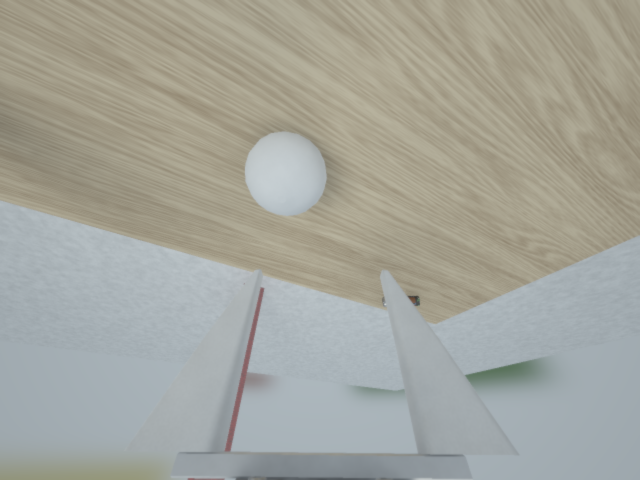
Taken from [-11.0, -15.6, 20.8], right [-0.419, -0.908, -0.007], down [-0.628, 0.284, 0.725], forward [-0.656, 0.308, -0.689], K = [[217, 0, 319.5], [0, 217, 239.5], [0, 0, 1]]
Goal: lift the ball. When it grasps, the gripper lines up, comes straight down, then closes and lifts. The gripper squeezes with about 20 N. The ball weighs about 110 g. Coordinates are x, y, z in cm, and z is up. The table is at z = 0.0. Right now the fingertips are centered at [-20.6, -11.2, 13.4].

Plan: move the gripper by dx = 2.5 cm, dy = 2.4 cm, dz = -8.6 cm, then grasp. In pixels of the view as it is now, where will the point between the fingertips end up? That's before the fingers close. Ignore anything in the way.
[282, 176]

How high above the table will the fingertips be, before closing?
4.8 cm

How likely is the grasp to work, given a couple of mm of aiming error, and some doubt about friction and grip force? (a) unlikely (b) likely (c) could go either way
c

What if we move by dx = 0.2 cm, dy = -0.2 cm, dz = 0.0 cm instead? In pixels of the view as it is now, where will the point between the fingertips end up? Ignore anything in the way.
[323, 270]

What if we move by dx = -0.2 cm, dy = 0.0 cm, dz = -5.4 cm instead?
[322, 215]
